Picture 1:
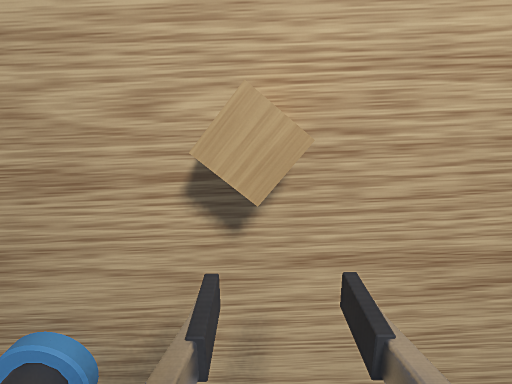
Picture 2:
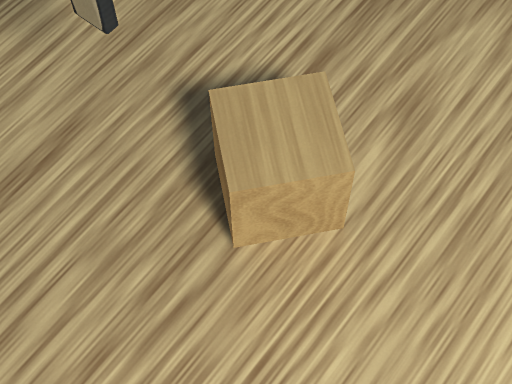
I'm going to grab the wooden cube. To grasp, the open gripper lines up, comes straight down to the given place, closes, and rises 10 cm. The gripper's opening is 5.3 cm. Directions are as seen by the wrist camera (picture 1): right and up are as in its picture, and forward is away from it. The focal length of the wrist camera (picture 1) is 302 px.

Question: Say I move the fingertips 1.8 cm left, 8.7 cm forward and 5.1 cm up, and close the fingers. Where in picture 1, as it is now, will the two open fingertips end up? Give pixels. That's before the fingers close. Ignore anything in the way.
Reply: (209, 181) and (282, 181)

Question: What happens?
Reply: It slips out as the fingers close.

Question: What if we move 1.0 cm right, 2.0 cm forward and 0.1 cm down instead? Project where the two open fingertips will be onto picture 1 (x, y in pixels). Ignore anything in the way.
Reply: (244, 280) and (349, 279)

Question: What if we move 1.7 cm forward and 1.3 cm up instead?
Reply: (224, 253) and (331, 252)

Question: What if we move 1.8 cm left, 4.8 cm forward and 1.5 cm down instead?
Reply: (199, 289) and (288, 288)

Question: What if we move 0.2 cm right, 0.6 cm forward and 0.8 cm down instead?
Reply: (225, 304) and (341, 303)
